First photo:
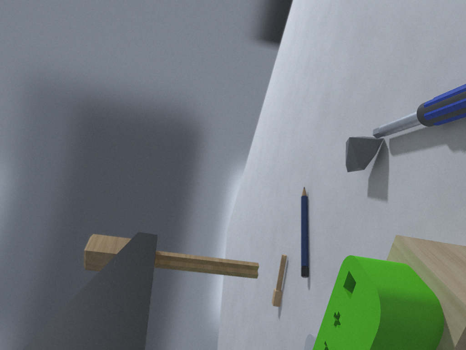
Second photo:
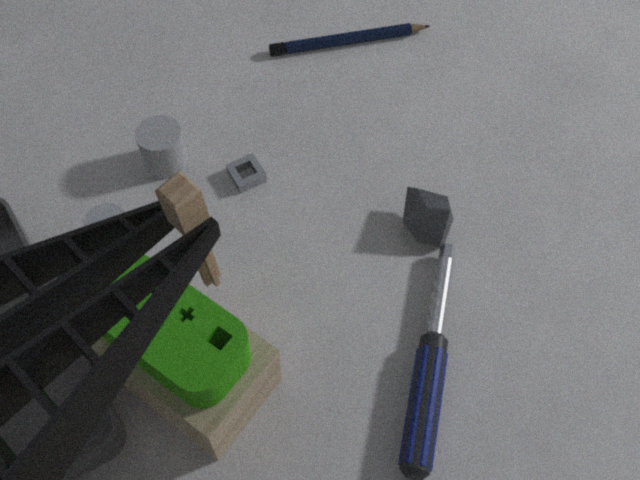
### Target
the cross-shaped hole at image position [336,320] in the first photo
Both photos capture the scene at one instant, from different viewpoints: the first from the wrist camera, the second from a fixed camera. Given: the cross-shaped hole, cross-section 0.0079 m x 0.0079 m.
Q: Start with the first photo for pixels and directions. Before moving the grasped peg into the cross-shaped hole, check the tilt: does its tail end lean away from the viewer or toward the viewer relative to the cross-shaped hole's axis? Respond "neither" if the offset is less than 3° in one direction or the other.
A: toward

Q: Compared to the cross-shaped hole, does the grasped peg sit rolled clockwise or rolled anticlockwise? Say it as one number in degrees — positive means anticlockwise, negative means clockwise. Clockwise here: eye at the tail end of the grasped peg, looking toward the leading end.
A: -9

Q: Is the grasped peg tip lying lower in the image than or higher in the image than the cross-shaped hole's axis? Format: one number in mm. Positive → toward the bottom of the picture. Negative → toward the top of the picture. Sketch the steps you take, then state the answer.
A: Leading end at (256, 270), cross-shaped hole at (336, 320)
Gap along the axis ≈ 40.2 mm
Pushed straight in, it lands at (340, 283)
Its miss has a component of 37.5 px toward the top of the picture
Scale that way ≈ 2.28 px/mm
Offset = 37.5 / 2.28 = 16.4 mm
So: -16.4

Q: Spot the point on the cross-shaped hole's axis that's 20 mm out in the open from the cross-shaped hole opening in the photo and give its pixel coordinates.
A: (294, 314)

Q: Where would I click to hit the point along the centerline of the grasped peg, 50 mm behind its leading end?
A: (145, 258)

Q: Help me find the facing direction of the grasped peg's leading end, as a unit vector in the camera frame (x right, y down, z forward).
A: [0.97, 0.16, 0.17]

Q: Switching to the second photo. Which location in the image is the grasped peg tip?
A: (212, 279)

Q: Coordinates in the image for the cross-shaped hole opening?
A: (186, 314)

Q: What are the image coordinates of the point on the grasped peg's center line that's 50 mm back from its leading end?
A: (190, 223)

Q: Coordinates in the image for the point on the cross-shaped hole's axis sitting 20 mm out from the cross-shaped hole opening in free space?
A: (180, 295)

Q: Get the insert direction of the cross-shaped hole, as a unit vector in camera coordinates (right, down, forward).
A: [-0.02, 0.51, 0.86]

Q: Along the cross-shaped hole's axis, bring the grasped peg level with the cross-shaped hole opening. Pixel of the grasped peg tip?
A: (222, 319)

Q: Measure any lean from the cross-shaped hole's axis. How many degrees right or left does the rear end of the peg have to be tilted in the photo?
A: 3° right.

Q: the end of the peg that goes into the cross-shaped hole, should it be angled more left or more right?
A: left
